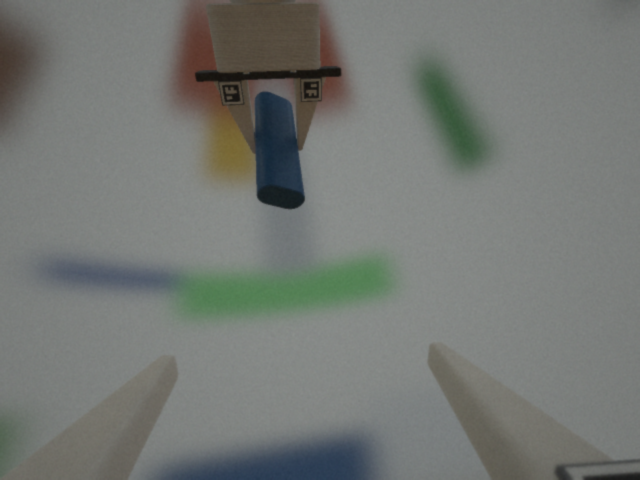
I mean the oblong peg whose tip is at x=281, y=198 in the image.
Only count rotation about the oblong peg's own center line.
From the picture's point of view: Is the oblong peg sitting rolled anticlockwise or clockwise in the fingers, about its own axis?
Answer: clockwise
